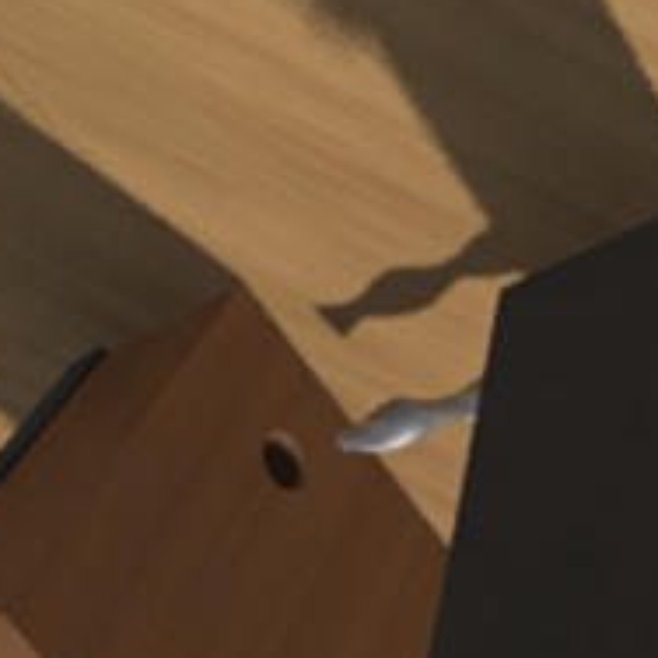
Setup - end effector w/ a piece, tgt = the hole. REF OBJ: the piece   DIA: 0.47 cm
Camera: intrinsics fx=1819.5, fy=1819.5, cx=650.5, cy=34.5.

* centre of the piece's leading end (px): (349, 437)
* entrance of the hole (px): (284, 461)
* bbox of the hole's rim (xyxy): [265, 435, 303, 488]
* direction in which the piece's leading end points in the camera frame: [-0.87, 0.33, 0.38]
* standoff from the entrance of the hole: 7 mm

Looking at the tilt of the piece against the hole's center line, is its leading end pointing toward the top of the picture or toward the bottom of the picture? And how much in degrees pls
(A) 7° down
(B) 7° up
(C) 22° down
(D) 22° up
B

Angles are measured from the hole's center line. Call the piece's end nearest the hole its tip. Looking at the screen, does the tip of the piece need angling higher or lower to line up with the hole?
Lower

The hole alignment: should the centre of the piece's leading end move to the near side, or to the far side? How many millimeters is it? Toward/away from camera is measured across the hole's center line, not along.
near side, 1 mm

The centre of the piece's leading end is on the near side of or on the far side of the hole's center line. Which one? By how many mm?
far side, 1 mm
